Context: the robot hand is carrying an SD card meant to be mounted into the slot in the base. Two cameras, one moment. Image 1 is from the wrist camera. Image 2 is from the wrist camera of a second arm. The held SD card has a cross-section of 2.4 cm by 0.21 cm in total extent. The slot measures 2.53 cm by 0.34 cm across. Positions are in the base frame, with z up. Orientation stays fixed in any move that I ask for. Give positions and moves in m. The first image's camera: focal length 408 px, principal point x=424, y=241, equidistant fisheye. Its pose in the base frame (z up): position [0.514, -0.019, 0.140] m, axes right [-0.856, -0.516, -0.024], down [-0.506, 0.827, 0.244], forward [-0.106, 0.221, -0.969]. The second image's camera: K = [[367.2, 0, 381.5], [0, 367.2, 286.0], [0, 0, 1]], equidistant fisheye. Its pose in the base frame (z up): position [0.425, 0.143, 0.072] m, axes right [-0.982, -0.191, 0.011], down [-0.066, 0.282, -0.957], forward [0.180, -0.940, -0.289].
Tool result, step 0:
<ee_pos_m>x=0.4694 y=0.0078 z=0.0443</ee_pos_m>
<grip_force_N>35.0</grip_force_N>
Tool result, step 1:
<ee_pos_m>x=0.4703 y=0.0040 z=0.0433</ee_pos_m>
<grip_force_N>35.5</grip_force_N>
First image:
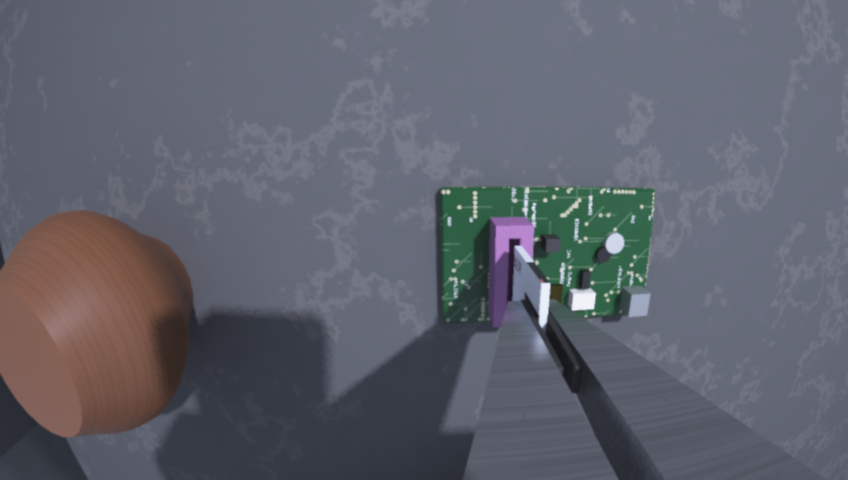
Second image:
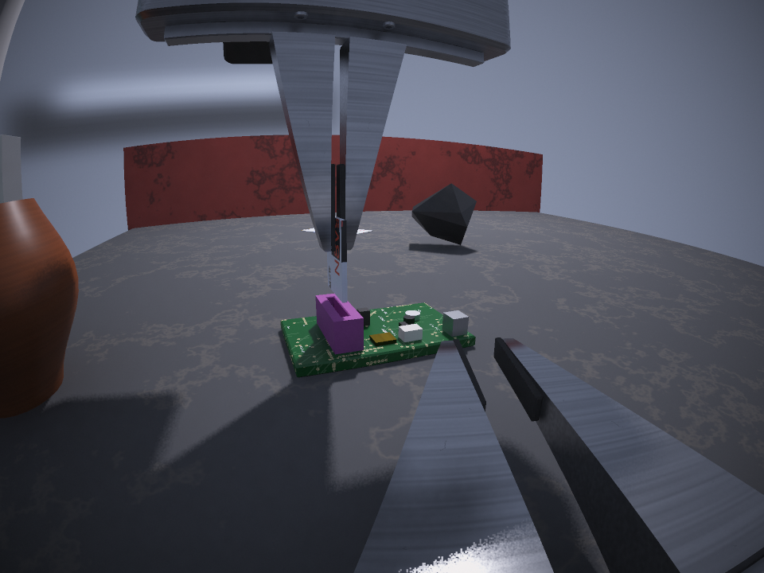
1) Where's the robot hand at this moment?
x=0.4703 y=0.0040 z=0.0433
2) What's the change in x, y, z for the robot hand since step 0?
x=0.0009 y=-0.0038 z=-0.0010
